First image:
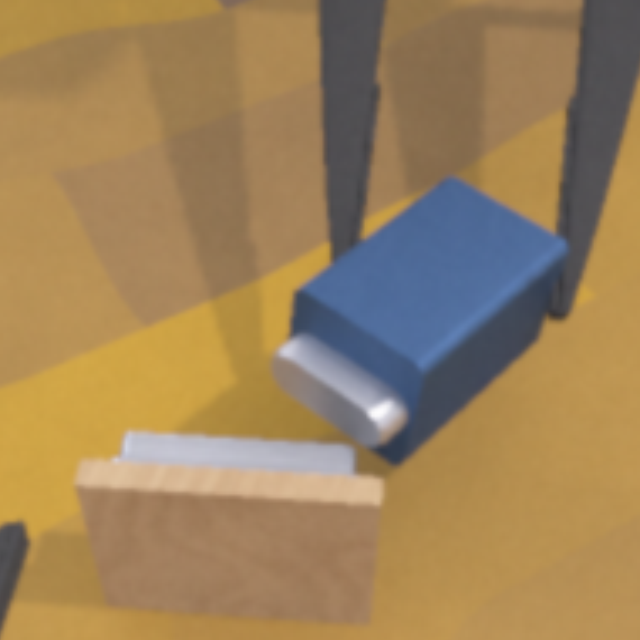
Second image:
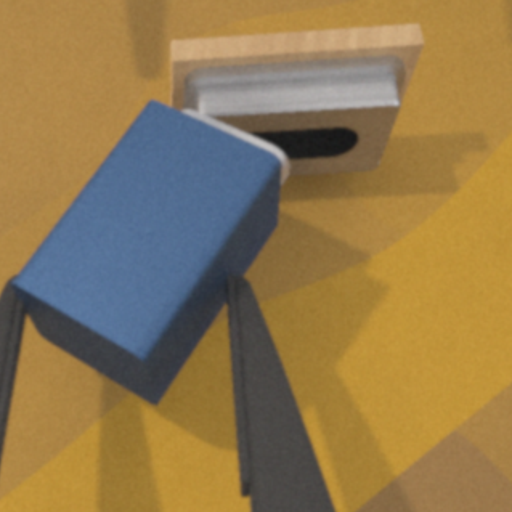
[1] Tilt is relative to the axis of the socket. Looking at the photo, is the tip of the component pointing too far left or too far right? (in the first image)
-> It's pointing too far left.
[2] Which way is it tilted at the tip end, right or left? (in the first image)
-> left
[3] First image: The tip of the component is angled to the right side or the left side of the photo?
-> It is angled to the left side.
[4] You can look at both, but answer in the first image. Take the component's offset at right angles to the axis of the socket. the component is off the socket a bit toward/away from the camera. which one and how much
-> toward, 13.3 mm
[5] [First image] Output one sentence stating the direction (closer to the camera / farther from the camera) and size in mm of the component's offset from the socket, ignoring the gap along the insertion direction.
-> The component is 13.3 mm closer to the camera.
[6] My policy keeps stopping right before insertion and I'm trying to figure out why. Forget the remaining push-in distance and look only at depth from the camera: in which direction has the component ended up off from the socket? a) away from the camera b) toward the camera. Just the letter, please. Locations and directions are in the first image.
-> b
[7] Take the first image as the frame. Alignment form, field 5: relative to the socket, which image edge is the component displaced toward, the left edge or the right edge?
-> Right edge
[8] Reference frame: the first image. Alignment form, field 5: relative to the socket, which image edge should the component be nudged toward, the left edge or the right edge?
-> Left edge
